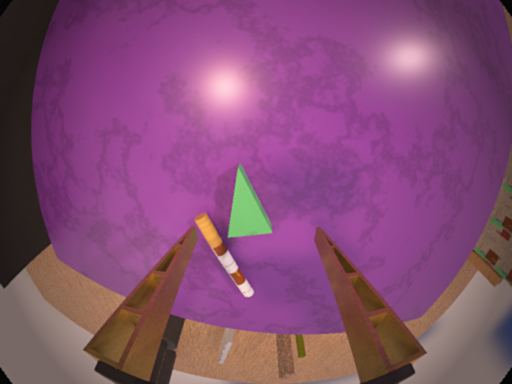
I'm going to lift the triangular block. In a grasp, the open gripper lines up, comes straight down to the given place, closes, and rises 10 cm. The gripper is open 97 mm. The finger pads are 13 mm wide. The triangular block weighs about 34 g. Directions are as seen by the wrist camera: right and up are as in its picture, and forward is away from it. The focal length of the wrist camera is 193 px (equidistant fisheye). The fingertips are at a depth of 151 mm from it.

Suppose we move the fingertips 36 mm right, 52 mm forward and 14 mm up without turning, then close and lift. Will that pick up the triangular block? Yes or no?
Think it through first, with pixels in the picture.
Open fingertips: (244, 210) and (332, 210)
Their height above the table: 12 mm
Way in: a finger hits the triangular block at (240, 208).
Answer: No

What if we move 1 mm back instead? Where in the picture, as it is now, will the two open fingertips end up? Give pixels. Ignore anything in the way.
(196, 233) and (315, 234)

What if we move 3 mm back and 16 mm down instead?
(197, 251) and (315, 252)
